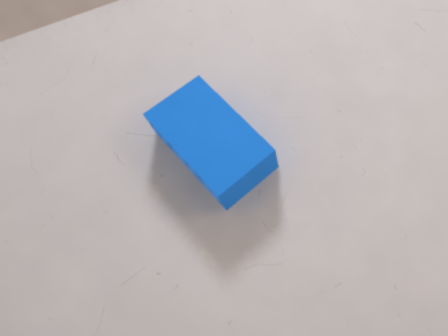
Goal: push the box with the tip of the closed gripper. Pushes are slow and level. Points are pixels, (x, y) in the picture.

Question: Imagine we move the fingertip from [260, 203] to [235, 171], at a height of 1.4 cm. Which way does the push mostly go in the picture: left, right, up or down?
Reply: up

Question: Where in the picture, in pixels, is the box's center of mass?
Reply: [212, 141]

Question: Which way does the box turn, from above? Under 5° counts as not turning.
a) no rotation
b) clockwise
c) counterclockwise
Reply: a
